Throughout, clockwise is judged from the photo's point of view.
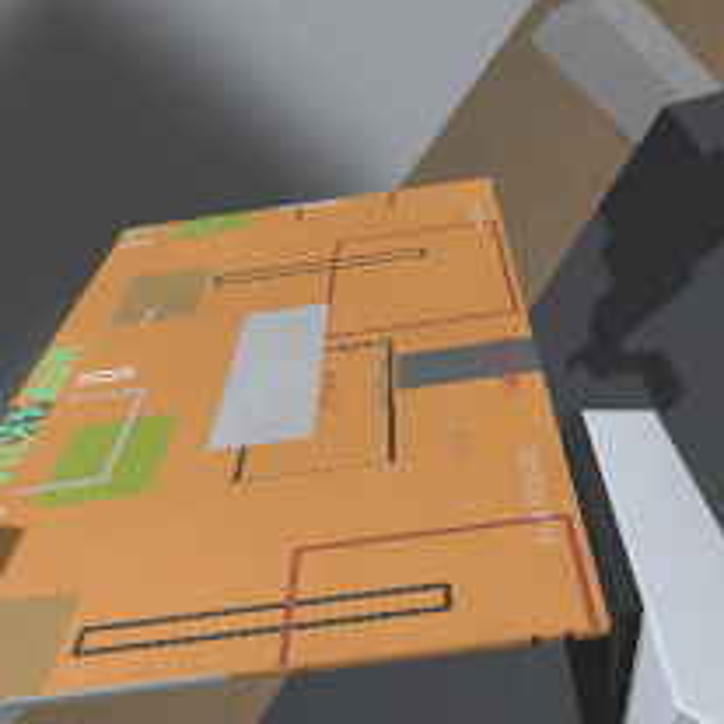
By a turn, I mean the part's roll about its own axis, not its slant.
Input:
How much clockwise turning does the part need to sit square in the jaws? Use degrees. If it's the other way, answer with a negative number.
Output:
9
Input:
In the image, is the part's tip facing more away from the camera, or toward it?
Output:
Away
